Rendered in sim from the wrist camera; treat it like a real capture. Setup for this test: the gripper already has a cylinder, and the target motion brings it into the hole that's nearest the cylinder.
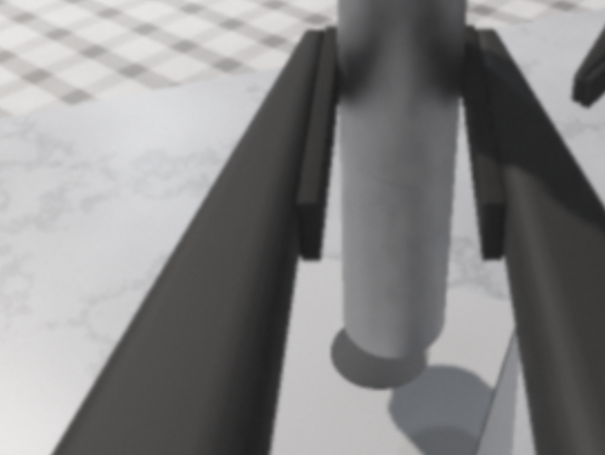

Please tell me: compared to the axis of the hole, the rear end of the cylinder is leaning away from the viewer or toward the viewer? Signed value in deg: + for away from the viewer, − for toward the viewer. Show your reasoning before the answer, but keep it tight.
If it were straight, the cylinder would be seen about 45° from end-on
It's seen about 40° from end-on
Its rear end leans 45 - 40 = 5° toward the viewer, so its tip points away from the viewer
So: -5

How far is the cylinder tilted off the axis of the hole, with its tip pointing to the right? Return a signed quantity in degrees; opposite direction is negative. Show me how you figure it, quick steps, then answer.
Tip at x=393, y=324
50 mm back along its center line: x=400, y=64
If it were straight, that would be at x=390, y=46
The difference has a component of 9.3 px to the right
At about 7.58 px/mm, that's 9.3 / 7.58 = 1.2 mm
Its rear end leans asin(1.2 / 50) = 1° that way, so its tip points to the left
So: -1

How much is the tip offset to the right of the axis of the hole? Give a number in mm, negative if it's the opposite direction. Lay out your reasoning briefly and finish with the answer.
Tip at x=393, y=324, hole at x=380, y=350
Gap along the axis ≈ 8.1 mm
Pushed straight in, it lands at x=394, y=360
Its miss has a component of 13.6 px to the right
Scale that way ≈ 6.07 px/mm
Offset = 13.6 / 6.07 = 2.2 mm
So: +2.2

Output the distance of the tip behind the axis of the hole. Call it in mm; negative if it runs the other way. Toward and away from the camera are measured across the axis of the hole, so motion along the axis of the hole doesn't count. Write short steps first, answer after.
Tip at x=393, y=324, hole at x=380, y=350
Gap along the axis ≈ 8.1 mm
Pushed straight in, it lands at x=394, y=360
Its miss has a component of 10.8 px toward the viewer
Scale that way ≈ 4.65 px/mm
Offset = 10.8 / 4.65 = 2.3 mm
So: -2.3
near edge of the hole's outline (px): x=380, y=390
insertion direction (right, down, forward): [0.01, 0.89, 0.46]
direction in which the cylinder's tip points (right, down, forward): [-0.01, 0.84, 0.54]
